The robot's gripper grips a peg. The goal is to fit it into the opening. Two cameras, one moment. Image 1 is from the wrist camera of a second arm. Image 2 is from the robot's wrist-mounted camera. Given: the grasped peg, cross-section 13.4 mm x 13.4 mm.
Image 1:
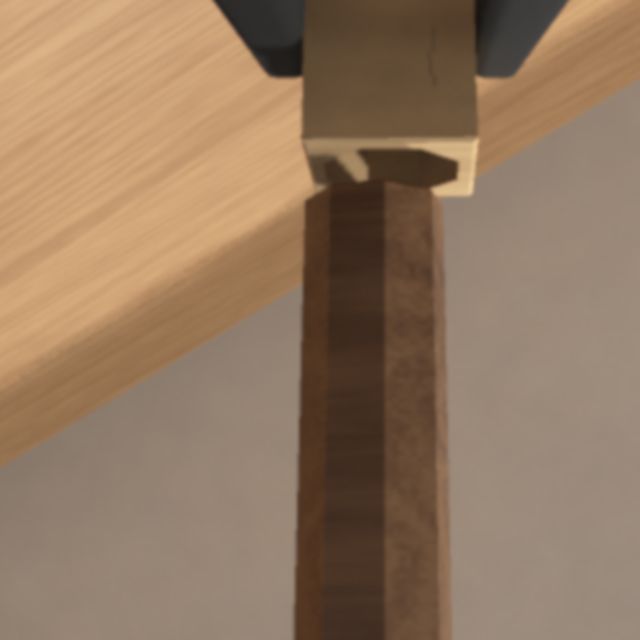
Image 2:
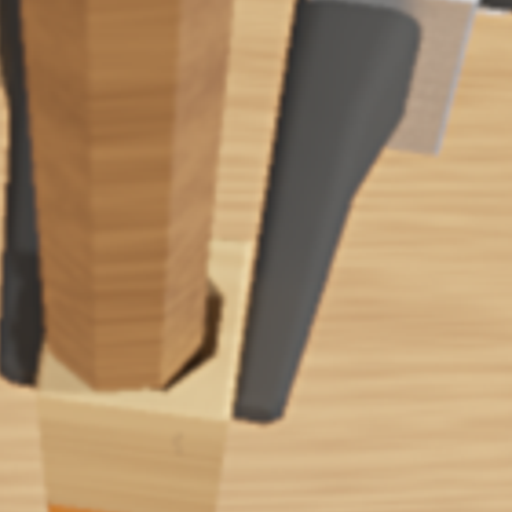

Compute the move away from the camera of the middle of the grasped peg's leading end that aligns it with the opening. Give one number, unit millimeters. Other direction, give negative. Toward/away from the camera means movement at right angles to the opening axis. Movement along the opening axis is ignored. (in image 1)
-1.7

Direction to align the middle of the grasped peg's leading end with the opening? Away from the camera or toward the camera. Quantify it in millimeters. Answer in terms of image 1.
1.7 mm toward
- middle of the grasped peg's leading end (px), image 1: [374, 200]
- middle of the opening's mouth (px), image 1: [391, 171]
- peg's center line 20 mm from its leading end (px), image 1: [374, 396]
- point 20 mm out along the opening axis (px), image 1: [392, 366]
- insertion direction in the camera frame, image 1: [-0.01, -0.93, 0.38]
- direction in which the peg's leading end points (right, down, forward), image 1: [-0.01, -0.93, 0.38]
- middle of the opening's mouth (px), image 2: [145, 315]
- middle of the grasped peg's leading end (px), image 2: [122, 320]
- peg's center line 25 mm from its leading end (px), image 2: [123, 207]
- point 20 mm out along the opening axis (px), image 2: [148, 229]
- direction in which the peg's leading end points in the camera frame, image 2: [-0.04, 0.48, 0.88]
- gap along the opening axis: 2.5 mm
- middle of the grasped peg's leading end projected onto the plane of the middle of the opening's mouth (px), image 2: [122, 330]
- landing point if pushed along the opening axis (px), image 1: [374, 177]

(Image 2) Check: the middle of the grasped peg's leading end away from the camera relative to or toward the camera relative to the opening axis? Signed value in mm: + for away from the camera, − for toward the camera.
-1.4
